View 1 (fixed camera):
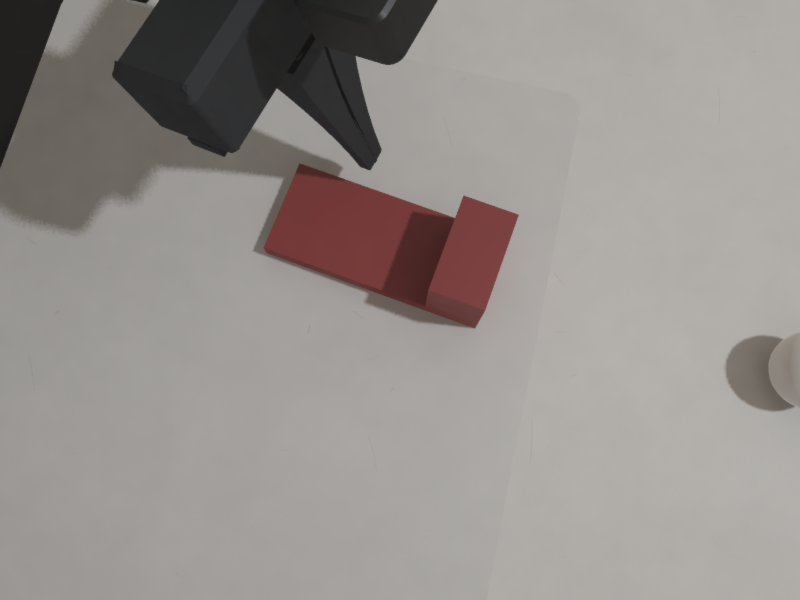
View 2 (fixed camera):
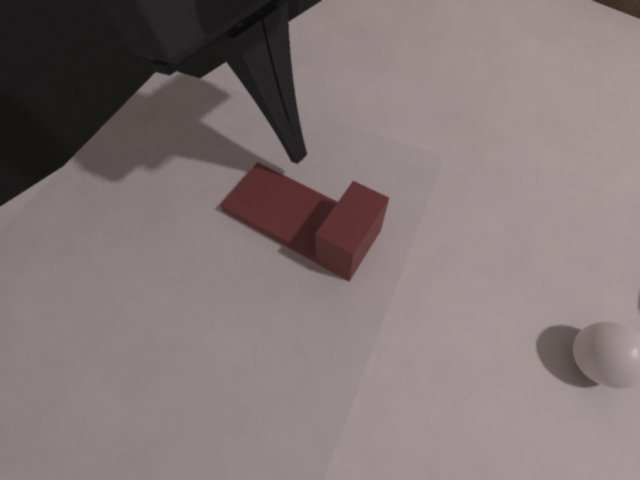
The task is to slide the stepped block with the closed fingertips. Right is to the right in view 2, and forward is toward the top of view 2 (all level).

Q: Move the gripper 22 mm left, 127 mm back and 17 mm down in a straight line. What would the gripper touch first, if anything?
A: Nothing
